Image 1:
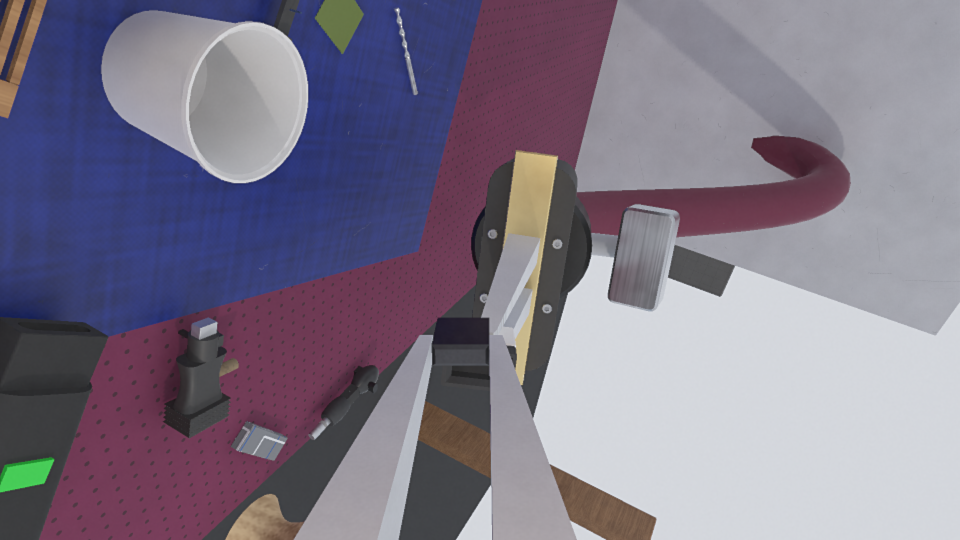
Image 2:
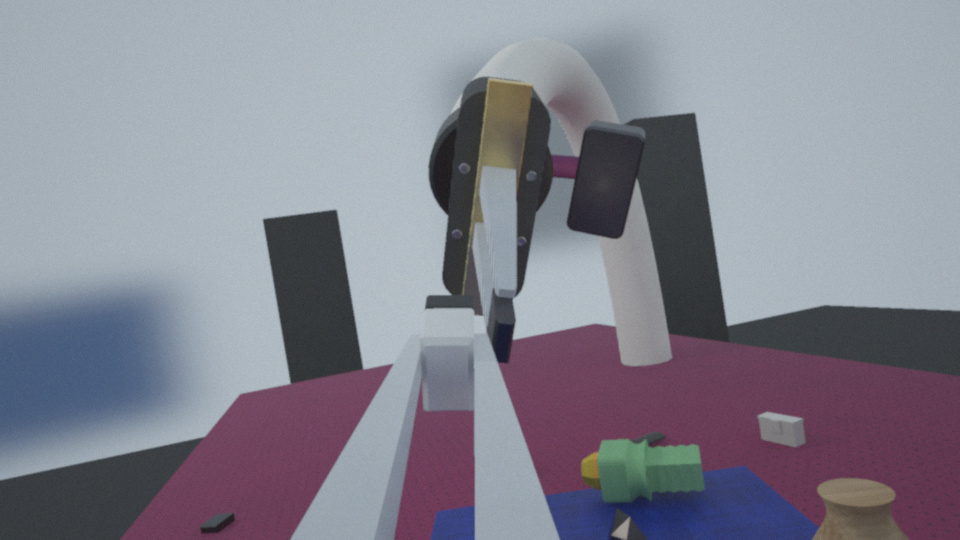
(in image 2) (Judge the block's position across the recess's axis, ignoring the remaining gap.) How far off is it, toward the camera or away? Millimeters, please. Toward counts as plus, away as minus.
-6.4 mm
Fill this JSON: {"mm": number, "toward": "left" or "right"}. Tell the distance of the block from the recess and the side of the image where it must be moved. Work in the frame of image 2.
{"mm": 14.9, "toward": "left"}
